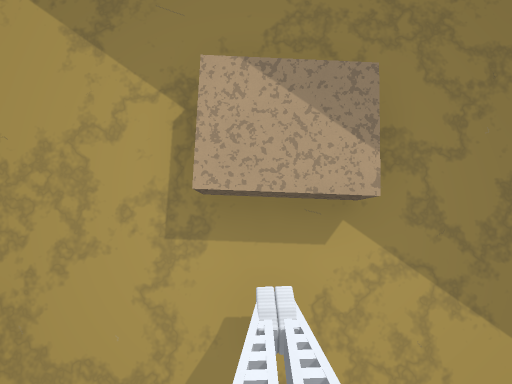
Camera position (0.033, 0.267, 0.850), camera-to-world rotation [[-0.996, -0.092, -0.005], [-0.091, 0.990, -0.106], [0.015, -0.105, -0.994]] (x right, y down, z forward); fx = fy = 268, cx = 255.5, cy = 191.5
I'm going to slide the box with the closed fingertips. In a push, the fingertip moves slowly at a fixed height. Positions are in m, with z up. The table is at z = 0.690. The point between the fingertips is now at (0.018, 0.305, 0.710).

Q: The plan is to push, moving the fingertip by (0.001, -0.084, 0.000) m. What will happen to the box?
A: It slides along with almost no turn.
